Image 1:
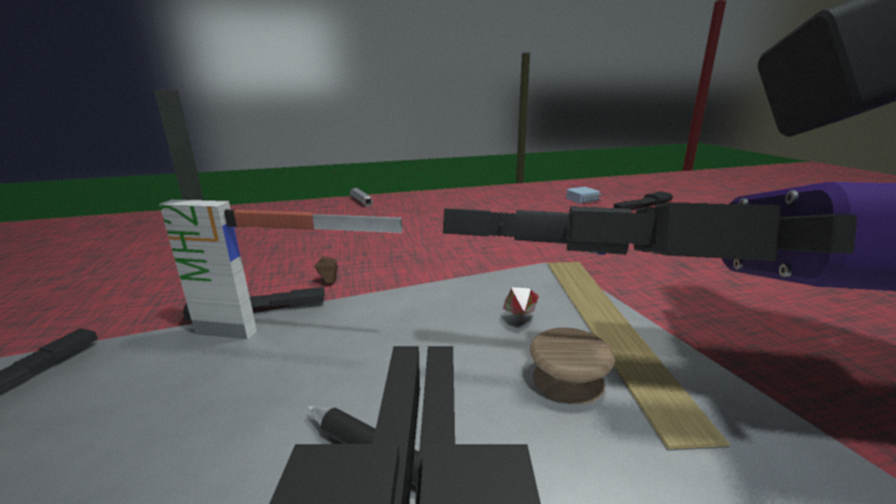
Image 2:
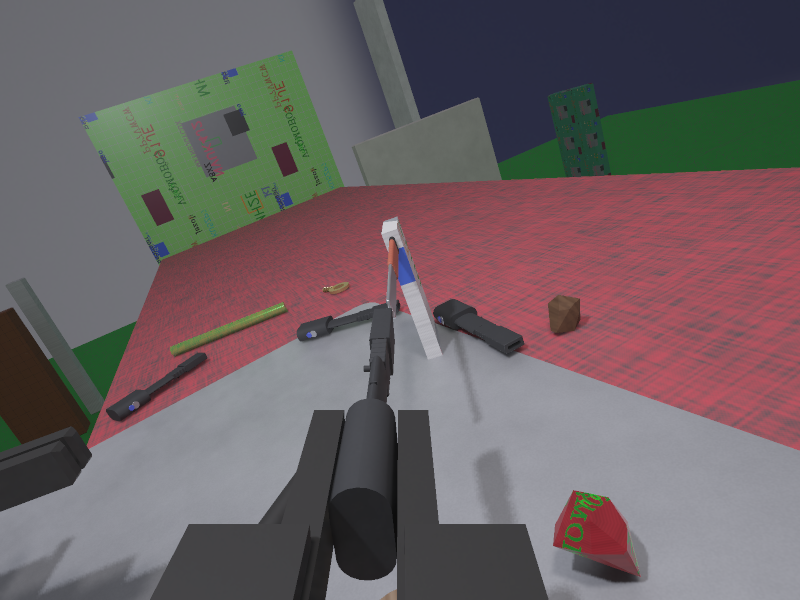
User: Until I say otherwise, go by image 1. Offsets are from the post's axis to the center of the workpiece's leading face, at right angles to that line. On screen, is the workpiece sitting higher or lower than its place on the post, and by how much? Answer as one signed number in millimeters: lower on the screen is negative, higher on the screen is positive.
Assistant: +3 mm
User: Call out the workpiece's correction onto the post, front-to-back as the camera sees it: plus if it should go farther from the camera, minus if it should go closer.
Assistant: +2 mm
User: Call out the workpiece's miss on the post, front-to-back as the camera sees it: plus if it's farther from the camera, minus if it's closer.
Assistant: -2 mm
